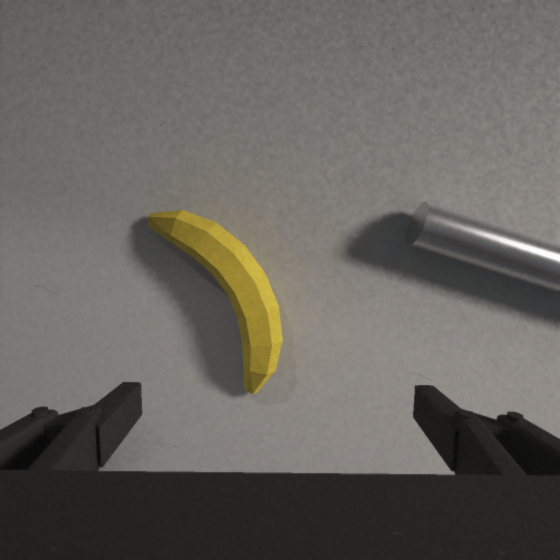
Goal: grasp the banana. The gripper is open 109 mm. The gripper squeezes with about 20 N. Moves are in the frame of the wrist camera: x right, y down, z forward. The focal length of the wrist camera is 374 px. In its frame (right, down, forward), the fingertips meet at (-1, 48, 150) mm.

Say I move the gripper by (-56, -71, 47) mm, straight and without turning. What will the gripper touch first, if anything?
Nothing

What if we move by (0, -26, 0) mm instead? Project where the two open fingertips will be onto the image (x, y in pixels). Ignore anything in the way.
(141, 332) and (413, 335)

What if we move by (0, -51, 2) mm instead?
(144, 271) and (411, 274)

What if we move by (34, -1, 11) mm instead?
(229, 387) and (483, 390)

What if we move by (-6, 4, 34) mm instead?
(155, 384) and (376, 387)
